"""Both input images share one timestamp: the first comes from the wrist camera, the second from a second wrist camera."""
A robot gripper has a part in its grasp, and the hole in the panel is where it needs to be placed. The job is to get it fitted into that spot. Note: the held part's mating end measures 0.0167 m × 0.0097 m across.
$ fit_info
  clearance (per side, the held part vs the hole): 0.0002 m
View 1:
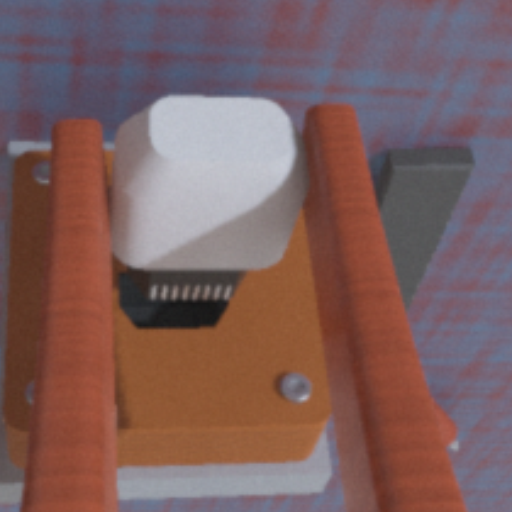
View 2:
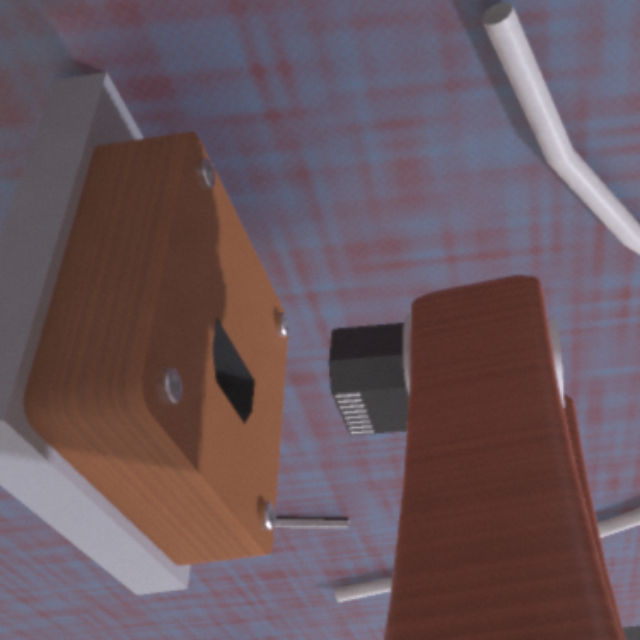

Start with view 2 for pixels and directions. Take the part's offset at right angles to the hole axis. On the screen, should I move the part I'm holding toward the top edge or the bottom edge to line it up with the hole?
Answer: top
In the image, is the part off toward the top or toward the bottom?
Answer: Bottom
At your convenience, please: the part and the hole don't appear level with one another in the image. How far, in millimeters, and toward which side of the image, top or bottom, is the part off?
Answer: Toward the bottom, 4.0 mm
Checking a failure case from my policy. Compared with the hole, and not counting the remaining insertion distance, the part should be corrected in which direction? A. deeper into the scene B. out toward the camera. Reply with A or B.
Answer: A
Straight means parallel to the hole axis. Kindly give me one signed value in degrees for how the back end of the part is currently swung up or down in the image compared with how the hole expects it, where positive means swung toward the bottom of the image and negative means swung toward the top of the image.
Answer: +3°
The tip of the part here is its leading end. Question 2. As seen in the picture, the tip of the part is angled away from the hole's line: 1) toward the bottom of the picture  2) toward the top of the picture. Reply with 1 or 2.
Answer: 2
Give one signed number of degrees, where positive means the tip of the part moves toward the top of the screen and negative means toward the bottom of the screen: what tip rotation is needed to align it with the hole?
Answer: -3
